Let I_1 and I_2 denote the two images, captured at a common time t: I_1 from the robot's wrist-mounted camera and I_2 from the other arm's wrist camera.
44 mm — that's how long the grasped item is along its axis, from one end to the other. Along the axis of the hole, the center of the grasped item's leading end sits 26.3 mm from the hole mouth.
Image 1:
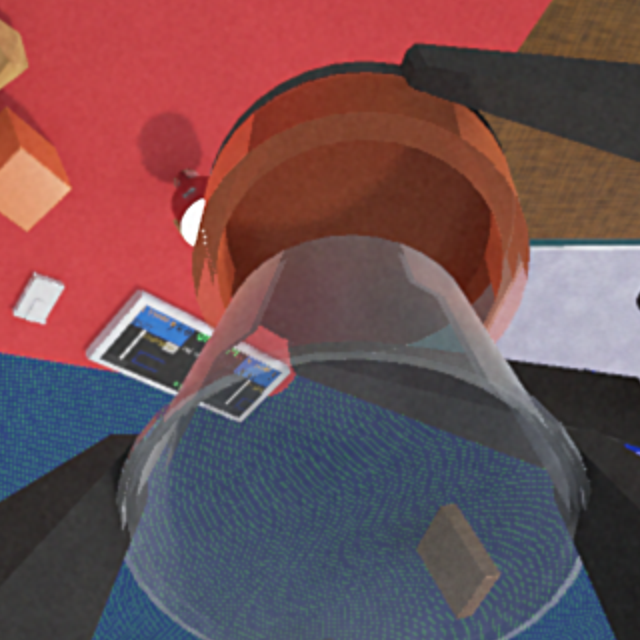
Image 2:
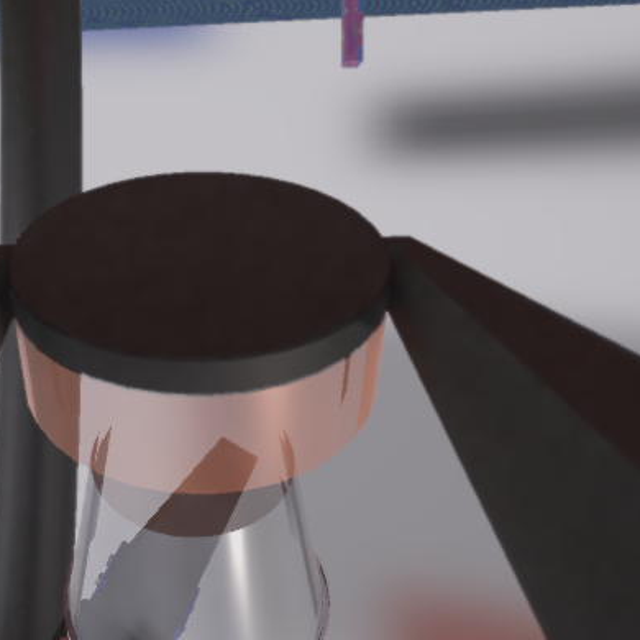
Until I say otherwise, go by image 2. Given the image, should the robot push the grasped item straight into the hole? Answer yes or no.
Yes. It's lined up and straight, so slide it straight in.
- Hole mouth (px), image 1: (357, 277)
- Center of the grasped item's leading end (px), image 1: (347, 347)
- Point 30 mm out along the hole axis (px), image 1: (360, 372)
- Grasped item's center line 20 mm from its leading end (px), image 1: (347, 425)
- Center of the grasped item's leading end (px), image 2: (191, 453)
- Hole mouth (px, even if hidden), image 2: (197, 361)
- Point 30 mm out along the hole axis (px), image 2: (199, 477)
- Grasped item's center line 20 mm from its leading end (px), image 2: (193, 520)
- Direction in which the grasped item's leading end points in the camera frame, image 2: [-0.04, -0.87, -0.49]
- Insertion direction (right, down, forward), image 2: [-0.04, -0.87, -0.48]
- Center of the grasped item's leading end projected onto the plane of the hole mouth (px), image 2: (189, 351)
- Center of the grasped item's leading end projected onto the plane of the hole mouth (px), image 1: (345, 266)
